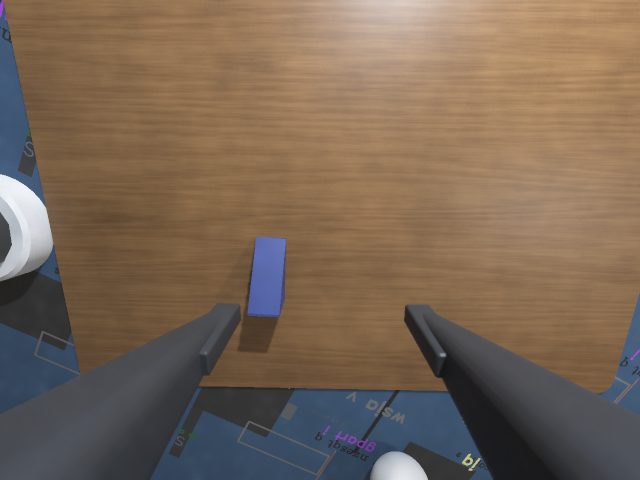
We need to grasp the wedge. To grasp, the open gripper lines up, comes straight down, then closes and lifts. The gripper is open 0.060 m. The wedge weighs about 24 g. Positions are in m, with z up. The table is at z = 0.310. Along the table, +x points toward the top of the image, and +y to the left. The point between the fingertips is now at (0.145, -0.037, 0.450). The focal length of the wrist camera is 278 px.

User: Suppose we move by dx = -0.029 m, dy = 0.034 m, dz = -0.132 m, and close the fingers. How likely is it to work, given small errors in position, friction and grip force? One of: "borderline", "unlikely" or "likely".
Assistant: likely

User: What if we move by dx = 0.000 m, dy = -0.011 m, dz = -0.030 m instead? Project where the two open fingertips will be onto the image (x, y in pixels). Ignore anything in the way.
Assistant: (283, 282) and (410, 283)

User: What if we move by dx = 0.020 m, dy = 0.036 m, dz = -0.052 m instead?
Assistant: (200, 230) and (312, 231)

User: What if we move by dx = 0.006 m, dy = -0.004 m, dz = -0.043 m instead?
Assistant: (271, 261) and (389, 262)

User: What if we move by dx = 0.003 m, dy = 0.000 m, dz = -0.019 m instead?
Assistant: (253, 285) and (392, 286)

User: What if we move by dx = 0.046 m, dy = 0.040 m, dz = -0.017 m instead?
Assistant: (144, 184) and (297, 184)

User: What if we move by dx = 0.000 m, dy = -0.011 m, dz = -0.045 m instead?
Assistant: (286, 271) and (400, 272)

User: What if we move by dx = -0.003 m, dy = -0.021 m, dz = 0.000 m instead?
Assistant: (298, 320) and (461, 321)

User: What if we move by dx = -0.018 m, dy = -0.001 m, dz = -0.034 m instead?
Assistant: (265, 312) and (384, 313)
